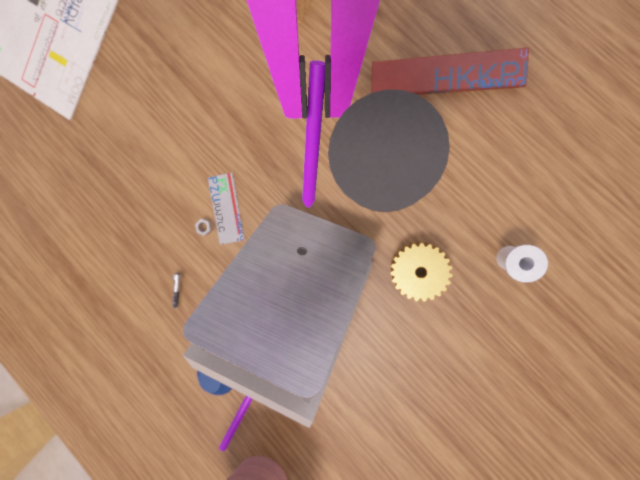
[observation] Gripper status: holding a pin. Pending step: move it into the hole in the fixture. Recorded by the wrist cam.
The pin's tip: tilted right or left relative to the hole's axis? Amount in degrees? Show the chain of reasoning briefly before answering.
Tip at x=308, y=205
50 mm back along its center line: x=317, y=68
If it were straight, that would be at x=321, y=79
The difference has a component of 4.7 px left
At about 3.51 px/mm, that's 4.7 / 3.51 = 1.3 mm
Its back end leans asin(1.3 / 50) = 1° that way, so its tip points right
Answer: right, 1°

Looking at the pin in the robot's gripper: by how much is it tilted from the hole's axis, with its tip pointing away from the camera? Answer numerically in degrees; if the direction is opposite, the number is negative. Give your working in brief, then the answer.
If it were straight, the pin would be seen about 45° from end-on
It's seen about 53° from end-on
Its back end leans 53 - 45 = 8° farther from the camera, so its tip points closer to the camera
Answer: -8

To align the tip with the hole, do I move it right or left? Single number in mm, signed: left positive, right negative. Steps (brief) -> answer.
Tip at x=308, y=205, hole at x=302, y=251
Gap along the axis ≈ 34.0 mm
Pushed straight in, it lands at x=303, y=254
Its miss has a component of 1.5 px right
Scale that way ≈ 2.03 px/mm
Offset = 1.5 / 2.03 = 0.7 mm
Answer: 0.7

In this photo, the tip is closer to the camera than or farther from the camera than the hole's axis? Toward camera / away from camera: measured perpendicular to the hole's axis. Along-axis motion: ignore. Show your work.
Tip at x=308, y=205, hole at x=302, y=251
Gap along the axis ≈ 34.0 mm
Pushed straight in, it lands at x=303, y=254
Its miss has a component of 2.9 px closer to the camera
Scale that way ≈ 1.64 px/mm
Offset = 2.9 / 1.64 = 1.8 mm
Answer: closer
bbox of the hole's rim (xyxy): [296, 246, 307, 255]
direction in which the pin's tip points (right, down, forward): [-0.08, 0.73, 0.68]
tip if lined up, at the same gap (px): x=306, y=202
